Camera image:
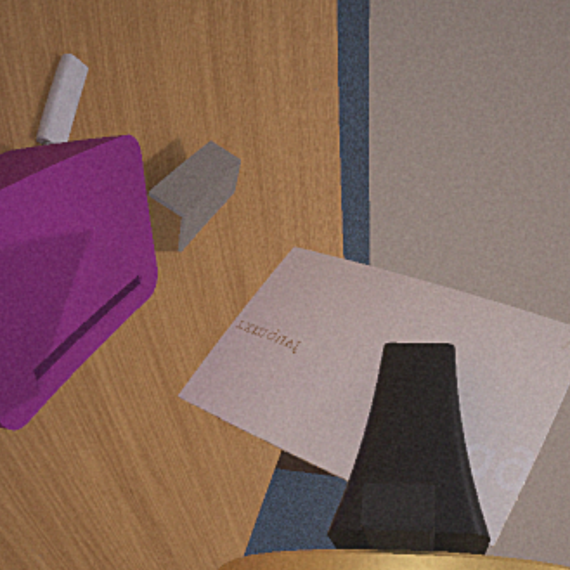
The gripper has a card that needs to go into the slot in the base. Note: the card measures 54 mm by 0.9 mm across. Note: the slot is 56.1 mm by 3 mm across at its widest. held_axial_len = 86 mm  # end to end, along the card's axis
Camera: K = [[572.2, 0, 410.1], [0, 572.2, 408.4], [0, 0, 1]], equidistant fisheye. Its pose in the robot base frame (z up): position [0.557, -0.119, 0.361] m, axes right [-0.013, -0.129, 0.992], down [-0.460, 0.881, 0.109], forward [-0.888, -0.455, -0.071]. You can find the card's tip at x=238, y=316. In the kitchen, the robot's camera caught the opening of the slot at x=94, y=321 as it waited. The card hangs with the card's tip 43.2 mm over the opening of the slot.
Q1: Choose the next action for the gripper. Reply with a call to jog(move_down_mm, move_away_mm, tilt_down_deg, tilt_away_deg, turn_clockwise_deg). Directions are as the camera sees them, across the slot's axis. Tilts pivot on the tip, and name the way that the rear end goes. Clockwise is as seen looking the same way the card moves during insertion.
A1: jog(3.8, -6.2, -12, 20, 26)
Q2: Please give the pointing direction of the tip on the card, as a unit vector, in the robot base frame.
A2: [-0.17, -0.35, -0.92]
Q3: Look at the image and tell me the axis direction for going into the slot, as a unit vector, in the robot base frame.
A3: [0.00, 0.00, -1.00]
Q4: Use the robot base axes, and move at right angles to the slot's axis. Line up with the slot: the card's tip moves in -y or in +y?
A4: +y
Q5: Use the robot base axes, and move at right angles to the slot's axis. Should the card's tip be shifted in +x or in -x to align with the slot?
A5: +x
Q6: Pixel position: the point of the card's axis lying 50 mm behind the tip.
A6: x=397, y=374
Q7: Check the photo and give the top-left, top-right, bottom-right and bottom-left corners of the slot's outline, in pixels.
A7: x=35, y=370, x=140, y=275, x=141, y=283, x=38, y=380
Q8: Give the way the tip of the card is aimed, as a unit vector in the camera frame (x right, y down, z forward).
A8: [-0.86, -0.34, 0.37]
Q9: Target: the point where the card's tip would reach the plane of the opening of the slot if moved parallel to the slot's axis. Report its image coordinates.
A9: x=107, y=308
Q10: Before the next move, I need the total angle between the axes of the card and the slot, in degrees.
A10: 23°
